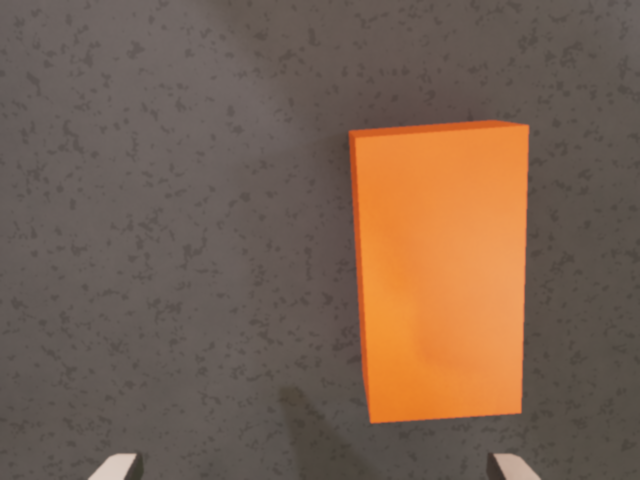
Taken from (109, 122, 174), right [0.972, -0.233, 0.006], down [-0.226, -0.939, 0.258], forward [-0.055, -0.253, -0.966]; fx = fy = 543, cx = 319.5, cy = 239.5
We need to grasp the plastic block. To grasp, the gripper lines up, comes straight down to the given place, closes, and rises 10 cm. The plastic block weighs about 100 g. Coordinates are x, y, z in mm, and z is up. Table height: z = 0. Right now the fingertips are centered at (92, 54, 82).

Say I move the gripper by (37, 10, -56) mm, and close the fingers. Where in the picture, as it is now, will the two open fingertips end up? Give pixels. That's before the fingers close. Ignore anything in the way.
(313, 280) and (547, 281)

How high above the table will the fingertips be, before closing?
26 mm

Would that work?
Yes.

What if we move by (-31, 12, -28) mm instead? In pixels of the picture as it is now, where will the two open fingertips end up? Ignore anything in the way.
(42, 374) and (320, 374)

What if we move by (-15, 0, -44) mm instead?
(141, 369) and (385, 369)
